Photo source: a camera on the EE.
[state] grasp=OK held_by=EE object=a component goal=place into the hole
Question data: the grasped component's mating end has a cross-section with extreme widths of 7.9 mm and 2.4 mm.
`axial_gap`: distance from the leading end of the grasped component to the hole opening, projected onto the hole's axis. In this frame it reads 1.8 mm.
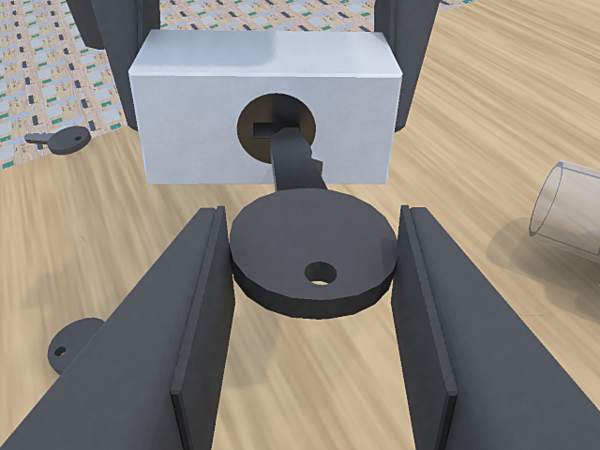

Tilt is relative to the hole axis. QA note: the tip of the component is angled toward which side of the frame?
Left
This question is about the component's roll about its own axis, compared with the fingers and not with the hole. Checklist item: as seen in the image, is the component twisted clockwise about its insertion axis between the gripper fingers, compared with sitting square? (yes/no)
Yes
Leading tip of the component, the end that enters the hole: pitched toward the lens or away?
Toward the lens
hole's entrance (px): [276, 130]
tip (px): [291, 133]
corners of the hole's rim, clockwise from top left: [251, 122], [301, 122], [300, 138], [252, 137]
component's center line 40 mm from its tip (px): [324, 306]
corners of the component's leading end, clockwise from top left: [285, 127], [298, 127], [298, 139], [284, 139]
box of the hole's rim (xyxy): [251, 122, 301, 138]
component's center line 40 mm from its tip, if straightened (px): [301, 296]
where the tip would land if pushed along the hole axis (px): [291, 128]
